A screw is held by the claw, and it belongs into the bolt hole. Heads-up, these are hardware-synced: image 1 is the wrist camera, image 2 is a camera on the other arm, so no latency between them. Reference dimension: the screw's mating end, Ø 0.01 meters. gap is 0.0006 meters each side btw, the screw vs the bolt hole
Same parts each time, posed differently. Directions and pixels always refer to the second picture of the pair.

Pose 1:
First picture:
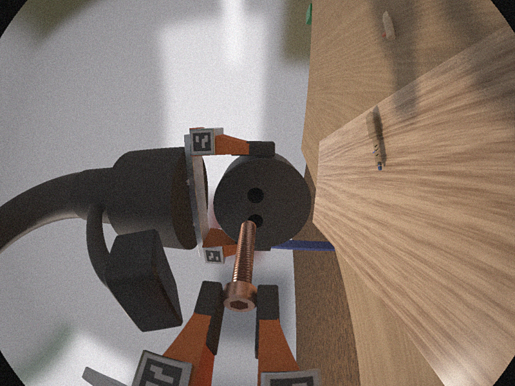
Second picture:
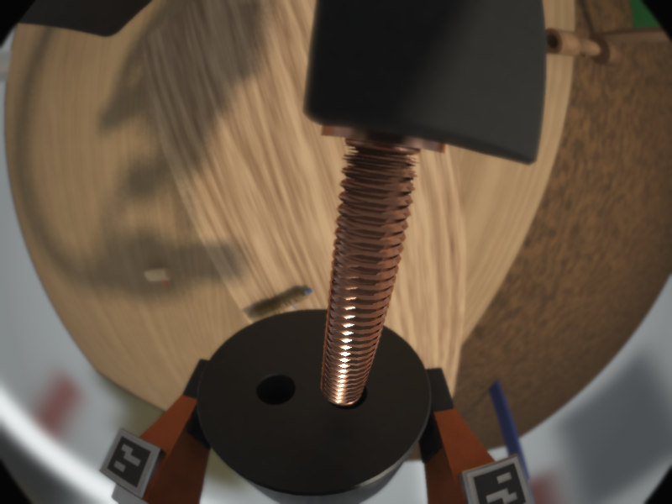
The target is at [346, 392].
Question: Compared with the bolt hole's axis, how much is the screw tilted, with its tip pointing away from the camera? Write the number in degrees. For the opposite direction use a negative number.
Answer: +3
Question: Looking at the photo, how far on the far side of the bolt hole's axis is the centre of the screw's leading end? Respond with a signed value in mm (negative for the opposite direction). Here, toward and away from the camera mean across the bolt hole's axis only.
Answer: -4.8
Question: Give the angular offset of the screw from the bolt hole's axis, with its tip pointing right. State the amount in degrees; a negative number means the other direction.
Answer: -6
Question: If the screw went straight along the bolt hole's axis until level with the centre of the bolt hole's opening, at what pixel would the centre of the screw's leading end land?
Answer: [341, 406]
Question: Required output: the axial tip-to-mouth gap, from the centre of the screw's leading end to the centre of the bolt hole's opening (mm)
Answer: 8.8

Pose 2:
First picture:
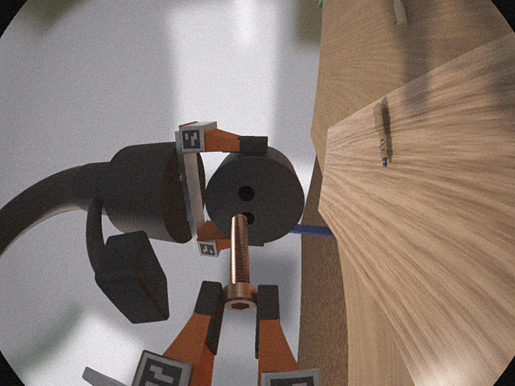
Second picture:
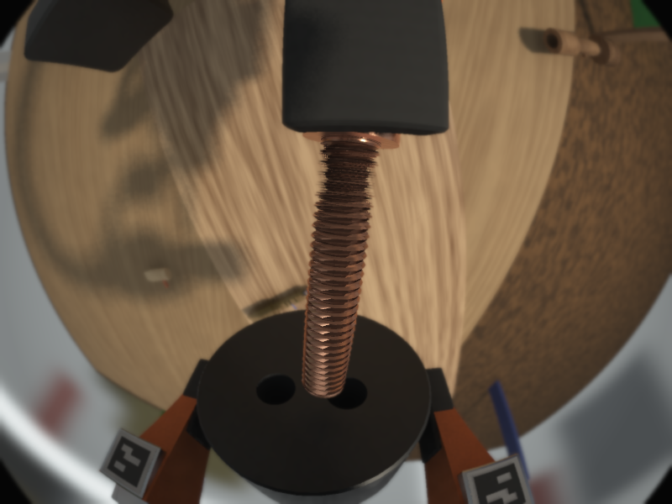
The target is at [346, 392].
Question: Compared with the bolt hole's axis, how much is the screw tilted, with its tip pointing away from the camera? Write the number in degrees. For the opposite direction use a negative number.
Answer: -6
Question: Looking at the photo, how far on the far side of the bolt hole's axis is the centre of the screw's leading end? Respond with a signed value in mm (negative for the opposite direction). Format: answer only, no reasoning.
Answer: -3.7
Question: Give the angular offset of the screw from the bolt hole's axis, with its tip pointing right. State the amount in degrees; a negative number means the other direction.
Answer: -7
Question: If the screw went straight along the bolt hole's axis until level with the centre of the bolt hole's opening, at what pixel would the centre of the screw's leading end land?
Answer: [324, 403]
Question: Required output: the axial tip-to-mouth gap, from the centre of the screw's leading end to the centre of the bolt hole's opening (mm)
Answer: 9.6
